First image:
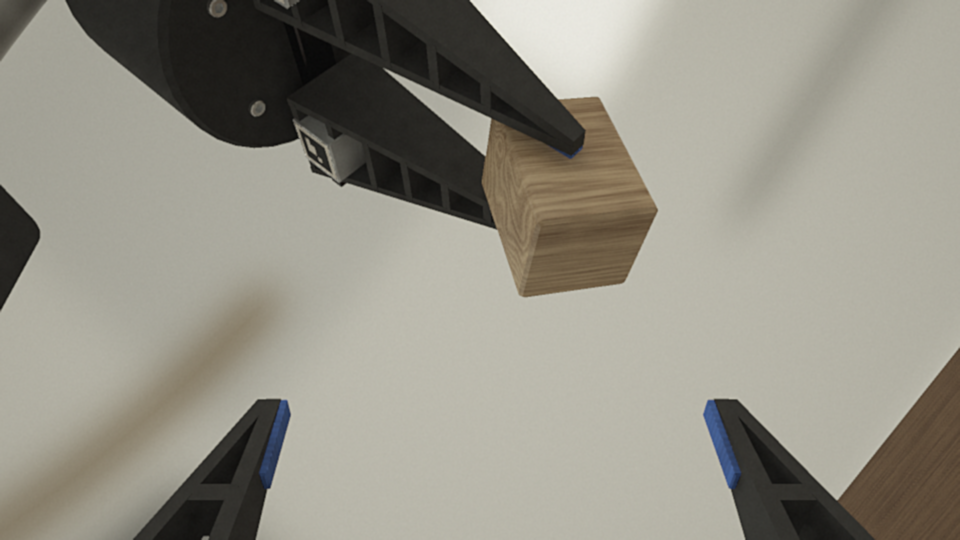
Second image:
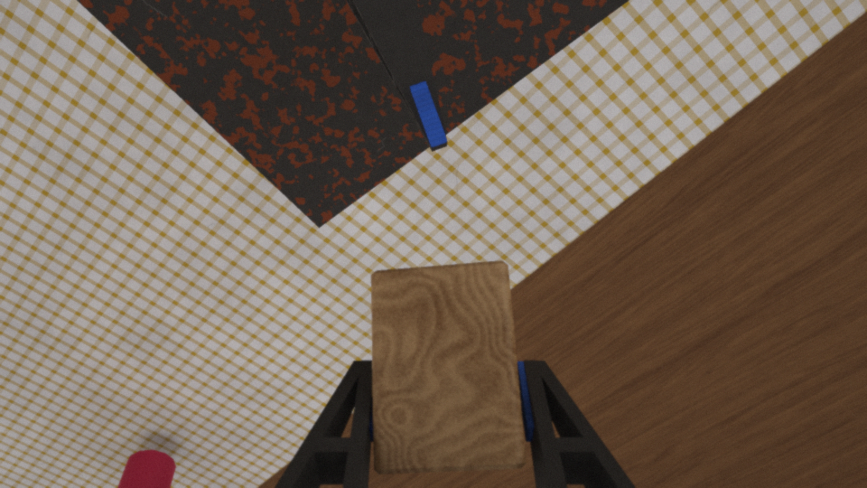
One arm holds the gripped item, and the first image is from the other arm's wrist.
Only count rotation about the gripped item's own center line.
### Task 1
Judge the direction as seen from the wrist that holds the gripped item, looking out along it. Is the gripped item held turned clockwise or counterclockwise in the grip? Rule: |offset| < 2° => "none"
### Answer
Counterclockwise
